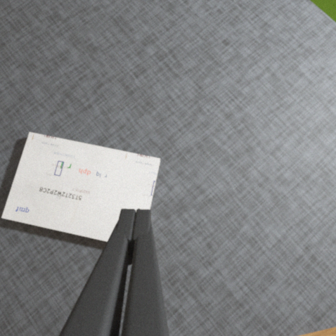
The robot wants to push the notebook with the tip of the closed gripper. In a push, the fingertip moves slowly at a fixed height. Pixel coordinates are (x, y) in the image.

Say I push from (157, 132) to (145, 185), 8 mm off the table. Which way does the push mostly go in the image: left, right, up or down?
down

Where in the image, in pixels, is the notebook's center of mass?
(84, 188)

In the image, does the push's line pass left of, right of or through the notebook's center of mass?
Right of it

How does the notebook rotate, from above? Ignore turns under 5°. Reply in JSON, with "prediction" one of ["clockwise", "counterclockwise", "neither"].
{"prediction": "clockwise"}
